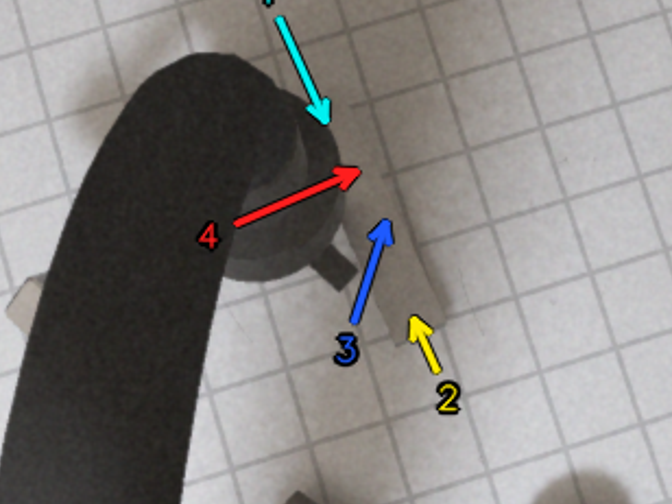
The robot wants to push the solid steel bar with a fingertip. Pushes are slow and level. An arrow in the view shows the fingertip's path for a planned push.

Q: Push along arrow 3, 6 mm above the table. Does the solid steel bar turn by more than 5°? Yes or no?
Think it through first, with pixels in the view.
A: The push goes from (354, 321) to (385, 223).
In the view, it goes mostly up.
The center of mass is at (367, 215).
The push's line passes right of the center of mass.
Pushing up, right of the center of mass, turns it counterclockwise.
Answer: Yes
